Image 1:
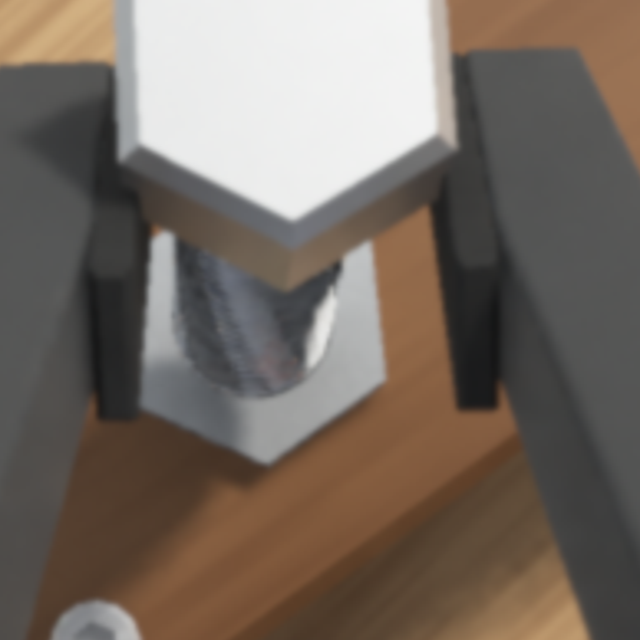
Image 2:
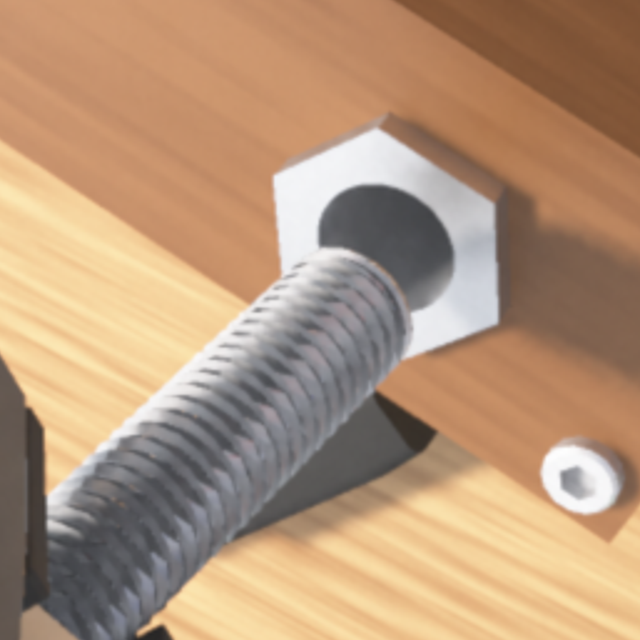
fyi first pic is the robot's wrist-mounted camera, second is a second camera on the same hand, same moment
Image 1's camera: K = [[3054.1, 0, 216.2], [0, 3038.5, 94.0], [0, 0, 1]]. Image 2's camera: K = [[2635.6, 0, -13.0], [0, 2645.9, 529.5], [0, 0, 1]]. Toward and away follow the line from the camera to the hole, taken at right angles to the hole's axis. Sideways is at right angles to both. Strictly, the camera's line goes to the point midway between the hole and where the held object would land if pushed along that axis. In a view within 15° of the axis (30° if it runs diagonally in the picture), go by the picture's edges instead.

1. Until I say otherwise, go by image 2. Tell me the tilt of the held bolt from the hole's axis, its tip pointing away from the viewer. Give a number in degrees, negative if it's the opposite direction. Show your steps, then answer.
If it were straight, the held bolt would be seen about 39° from end-on
It's seen about 43° from end-on
Its back end leans 43 - 39 = 4° away from the viewer, so its tip points toward the viewer
So: -4
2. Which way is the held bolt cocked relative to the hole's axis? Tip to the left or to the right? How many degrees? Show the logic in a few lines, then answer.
Tip at [351, 309]
30 mm back along its center line: [152, 506]
If it were straight, that would be at [193, 514]
The difference has a component of 37.2 px to the left
At about 13.54 px/mm, that's 37.2 / 13.54 = 2.7 mm
Its back end leans asin(2.7 / 30) = 5° that way, so its tip points to the right
So: 5° right
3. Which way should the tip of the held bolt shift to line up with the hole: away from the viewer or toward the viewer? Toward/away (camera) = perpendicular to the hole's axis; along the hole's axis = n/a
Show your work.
Tip at [351, 309], hole at [385, 249]
Gap along the axis ≈ 10.6 mm
Pushed straight in, it lands at [401, 245]
Its miss has a component of 12.3 px toward the viewer
Scale that way ≈ 9.61 px/mm
Offset = 12.3 / 9.61 = 1.3 mm
So: Away
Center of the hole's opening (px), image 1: [253, 320]
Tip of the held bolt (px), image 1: [250, 321]
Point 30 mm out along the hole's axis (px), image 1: [248, 262]
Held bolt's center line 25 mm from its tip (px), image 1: [261, 233]
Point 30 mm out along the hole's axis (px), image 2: [236, 439]
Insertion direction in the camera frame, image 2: [0.48, -0.56, 0.67]
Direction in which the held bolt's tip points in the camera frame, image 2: [0.58, -0.54, 0.61]
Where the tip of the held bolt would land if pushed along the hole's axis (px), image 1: [251, 339]
